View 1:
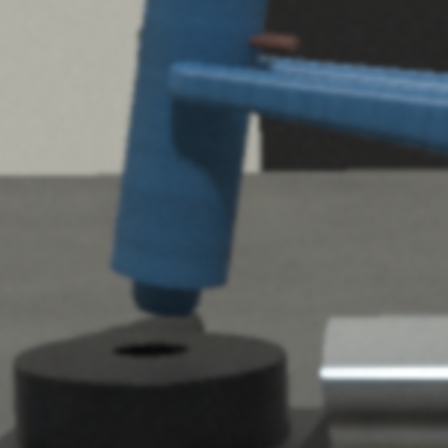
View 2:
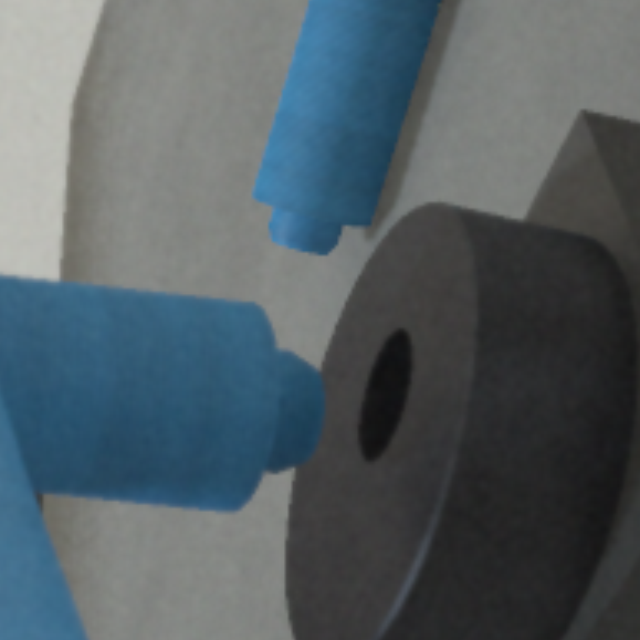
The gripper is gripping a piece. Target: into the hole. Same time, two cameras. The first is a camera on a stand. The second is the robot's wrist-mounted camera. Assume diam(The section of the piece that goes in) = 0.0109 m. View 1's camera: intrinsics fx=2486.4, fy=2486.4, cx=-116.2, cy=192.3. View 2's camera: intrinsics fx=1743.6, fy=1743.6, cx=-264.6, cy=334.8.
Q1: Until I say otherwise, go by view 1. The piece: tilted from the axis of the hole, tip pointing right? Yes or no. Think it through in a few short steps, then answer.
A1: Tip at [163, 310]
30 mm back along its center line: [189, 123]
If it were straight, that would be at [156, 120]
The difference has a component of 32.4 px right
At about 6.5 px/mm, that's 32.4 / 6.5 = 5.0 mm
Its tail end leans asin(5.0 / 30) = 10° that way, so its tip points left
Final answer: no
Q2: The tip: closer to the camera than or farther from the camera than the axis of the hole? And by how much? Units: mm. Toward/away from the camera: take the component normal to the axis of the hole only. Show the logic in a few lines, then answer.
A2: View 1: tip at [163, 310], hole at [150, 350]
View 2: tip at [303, 414], hole at [384, 395]
Let g be the gap along the axis, d the offset away from view 1's camera, and s the offset to the right in view 1
s ≈ 2.3 mm
In view 1 it looks 6.1 mm out along the axis: 0.98 g + 0.18 d = 6.1
In view 2 it looks 3.2 mm across the axis (down is positive): -0.93 d + 0.37 s = 3.2
Solving: g = 6.7 mm, d = -2.5 mm
Final answer: closer, 2.5 mm
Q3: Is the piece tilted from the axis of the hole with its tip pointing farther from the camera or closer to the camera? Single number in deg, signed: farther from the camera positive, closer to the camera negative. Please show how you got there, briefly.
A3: If it were straight, the piece would be seen about 80° from end-on
It's seen about 77° from end-on
Its tail end leans 80 - 77 = 3° closer to the camera, so its tip points farther from the camera
Final answer: +3
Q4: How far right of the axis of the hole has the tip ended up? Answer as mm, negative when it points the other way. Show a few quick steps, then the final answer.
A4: Tip at [163, 310], hole at [150, 350]
Gap along the axis ≈ 6.7 mm
Pushed straight in, it lands at [165, 352]
Its miss has a component of 14.6 px right
Scale that way ≈ 6.38 px/mm
Offset = 14.6 / 6.38 = 2.3 mm
Final answer: +2.3
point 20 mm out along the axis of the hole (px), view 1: [145, 224]
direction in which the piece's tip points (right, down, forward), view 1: [-0.11, 0.97, 0.20]
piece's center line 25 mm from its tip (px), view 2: [23, 383]
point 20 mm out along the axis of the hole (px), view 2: [160, 342]
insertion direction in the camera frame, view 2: [0.97, 0.23, -0.06]
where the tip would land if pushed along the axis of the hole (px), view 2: [379, 432]
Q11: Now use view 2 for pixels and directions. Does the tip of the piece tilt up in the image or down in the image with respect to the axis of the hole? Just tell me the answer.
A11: up
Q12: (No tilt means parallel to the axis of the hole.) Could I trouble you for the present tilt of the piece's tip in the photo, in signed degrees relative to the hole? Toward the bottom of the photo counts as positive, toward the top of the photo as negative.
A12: -7°
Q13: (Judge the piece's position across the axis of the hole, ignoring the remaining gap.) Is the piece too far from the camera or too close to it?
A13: Too close to the camera, by 1.2 mm.
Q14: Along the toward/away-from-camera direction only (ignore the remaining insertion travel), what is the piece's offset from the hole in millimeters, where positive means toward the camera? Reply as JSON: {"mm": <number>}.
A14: {"mm": 1.2}
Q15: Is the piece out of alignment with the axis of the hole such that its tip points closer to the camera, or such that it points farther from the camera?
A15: farther
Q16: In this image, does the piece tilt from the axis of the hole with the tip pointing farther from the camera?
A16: yes
